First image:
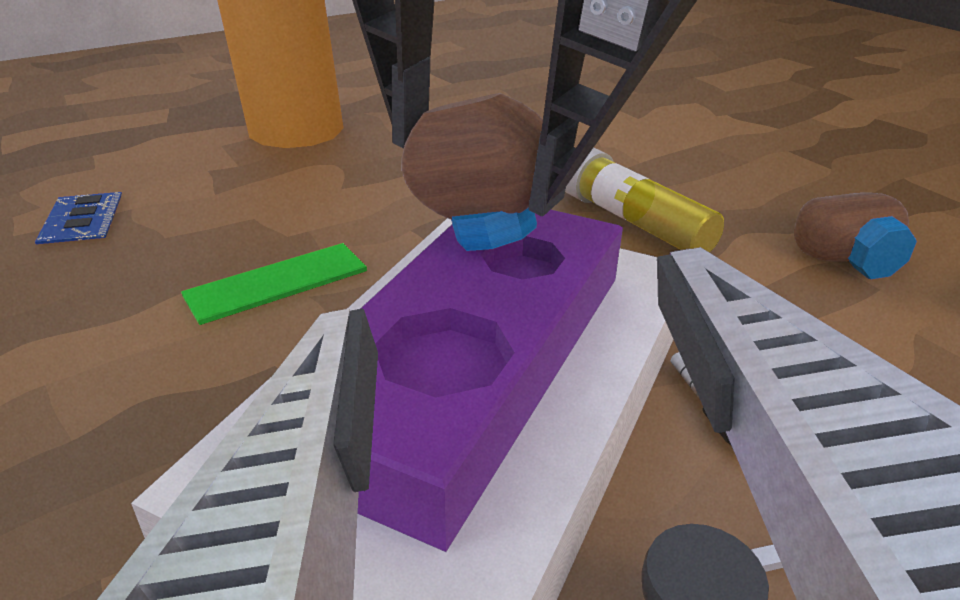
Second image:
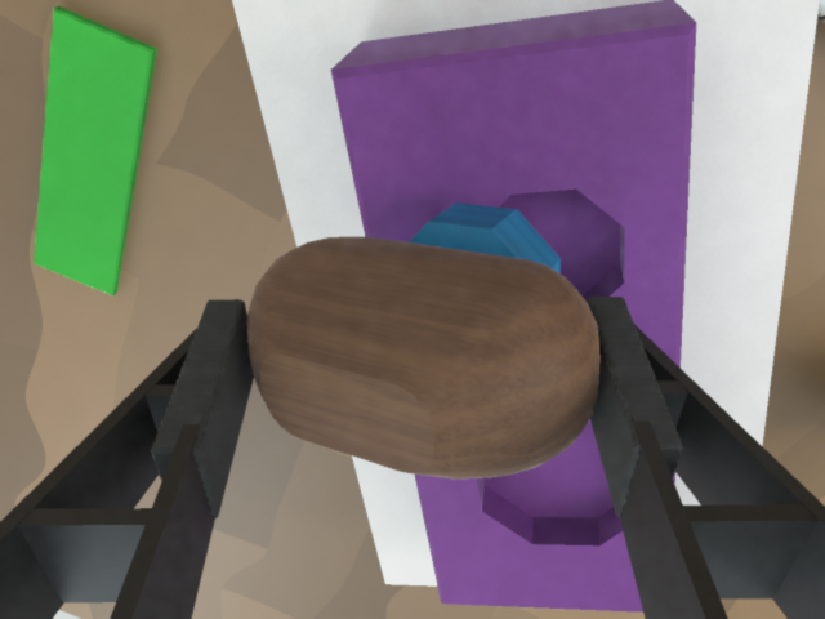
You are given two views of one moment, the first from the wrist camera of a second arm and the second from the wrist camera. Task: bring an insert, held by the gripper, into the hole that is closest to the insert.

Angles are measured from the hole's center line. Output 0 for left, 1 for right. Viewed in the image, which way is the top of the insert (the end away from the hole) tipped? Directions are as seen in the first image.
0
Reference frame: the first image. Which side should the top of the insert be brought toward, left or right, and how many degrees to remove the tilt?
Right, 16.5°
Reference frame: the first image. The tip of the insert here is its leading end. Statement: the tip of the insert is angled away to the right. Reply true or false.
true
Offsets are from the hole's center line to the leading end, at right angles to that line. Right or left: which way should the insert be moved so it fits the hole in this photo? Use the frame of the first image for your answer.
right
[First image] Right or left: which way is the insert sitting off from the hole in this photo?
left
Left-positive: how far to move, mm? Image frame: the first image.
-9.5 mm
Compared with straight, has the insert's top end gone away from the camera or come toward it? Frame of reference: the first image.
Away
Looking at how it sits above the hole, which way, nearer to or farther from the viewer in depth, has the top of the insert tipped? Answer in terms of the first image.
Away from the viewer
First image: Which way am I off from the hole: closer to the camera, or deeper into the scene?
Deeper into the scene.
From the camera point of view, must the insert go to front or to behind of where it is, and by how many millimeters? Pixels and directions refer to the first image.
To front, 4.8 mm
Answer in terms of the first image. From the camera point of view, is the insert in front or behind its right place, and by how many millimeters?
Behind, 4.8 mm
